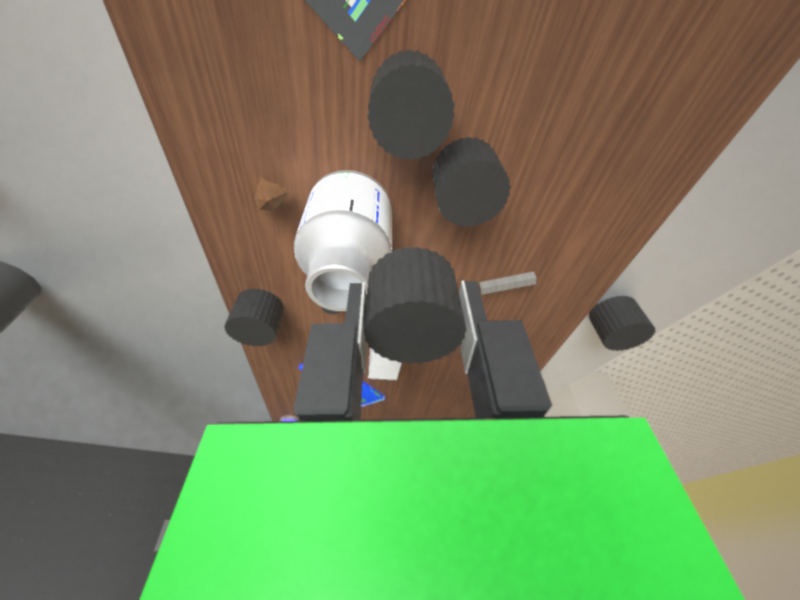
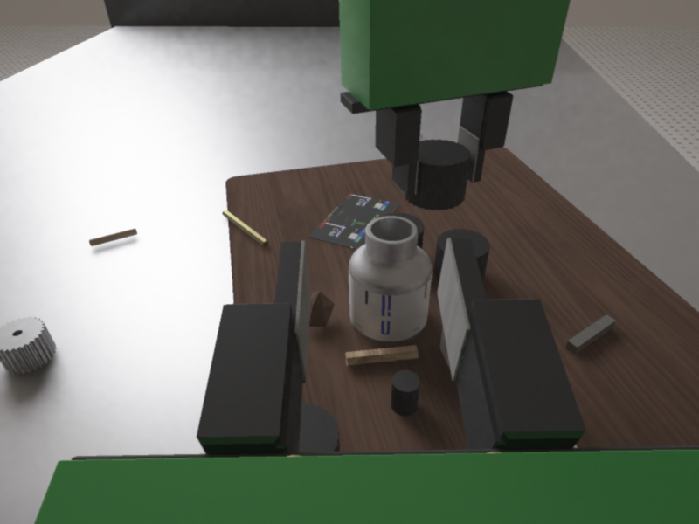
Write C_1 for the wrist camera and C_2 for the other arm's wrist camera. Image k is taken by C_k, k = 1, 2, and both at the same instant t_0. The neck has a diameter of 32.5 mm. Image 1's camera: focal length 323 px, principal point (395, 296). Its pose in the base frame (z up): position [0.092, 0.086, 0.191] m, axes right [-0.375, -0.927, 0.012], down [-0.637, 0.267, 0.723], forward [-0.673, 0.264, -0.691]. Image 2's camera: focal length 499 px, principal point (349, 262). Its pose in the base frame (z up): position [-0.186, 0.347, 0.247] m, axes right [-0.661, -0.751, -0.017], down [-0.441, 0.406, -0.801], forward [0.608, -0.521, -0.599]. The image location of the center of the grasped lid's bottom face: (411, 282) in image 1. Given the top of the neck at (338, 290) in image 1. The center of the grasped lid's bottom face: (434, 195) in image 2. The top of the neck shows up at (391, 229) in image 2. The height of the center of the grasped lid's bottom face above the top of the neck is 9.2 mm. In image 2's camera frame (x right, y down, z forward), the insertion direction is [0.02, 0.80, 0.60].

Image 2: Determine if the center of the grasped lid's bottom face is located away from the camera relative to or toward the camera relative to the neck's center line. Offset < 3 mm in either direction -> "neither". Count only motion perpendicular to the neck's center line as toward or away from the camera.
Away

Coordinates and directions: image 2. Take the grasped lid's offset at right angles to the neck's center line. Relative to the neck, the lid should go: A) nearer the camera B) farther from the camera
A
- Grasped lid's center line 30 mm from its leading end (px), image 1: (414, 334)
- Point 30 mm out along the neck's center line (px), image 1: (330, 339)
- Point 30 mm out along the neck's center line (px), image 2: (393, 186)
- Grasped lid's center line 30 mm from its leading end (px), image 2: (438, 152)
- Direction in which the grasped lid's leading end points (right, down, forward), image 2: [0.02, 0.81, 0.59]
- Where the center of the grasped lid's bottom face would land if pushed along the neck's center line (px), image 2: (433, 207)
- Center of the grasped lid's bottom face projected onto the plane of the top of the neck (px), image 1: (410, 268)
